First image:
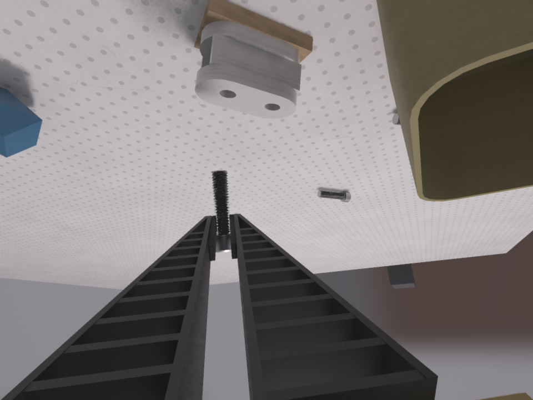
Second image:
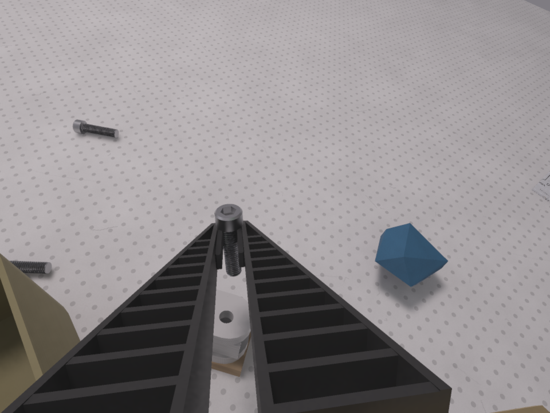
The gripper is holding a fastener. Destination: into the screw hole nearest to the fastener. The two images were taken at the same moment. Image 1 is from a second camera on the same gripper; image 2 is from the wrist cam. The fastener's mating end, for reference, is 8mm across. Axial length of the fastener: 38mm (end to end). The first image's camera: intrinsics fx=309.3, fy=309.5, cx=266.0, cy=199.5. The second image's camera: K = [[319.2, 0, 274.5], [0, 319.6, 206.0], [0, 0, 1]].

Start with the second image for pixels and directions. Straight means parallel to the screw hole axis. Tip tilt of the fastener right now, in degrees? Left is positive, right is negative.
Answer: -10°
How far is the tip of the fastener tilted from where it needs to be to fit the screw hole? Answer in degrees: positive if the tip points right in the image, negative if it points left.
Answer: +10°
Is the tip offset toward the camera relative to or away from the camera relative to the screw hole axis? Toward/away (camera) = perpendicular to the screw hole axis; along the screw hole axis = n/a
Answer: away
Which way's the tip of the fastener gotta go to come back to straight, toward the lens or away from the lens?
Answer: Away
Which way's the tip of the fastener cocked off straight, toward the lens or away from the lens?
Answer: Toward
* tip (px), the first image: (219, 171)
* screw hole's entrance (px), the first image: (227, 94)
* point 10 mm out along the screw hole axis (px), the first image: (225, 113)
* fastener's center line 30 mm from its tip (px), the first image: (223, 233)
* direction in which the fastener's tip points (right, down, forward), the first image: [-0.08, -1.00, 0.05]
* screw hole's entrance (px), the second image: (226, 316)
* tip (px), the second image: (233, 271)
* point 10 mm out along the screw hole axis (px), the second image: (228, 306)
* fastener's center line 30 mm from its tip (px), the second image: (229, 225)
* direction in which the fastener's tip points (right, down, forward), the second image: [-0.01, 0.82, 0.58]
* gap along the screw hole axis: 39 mm
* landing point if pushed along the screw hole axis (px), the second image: (226, 314)
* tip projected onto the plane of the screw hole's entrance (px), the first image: (227, 95)
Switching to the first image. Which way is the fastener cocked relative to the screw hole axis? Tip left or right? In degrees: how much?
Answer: left, 10°
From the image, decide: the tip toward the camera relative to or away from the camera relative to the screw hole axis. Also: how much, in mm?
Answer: away, 1 mm
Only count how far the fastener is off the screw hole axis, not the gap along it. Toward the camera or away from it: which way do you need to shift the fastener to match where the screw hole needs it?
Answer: Toward
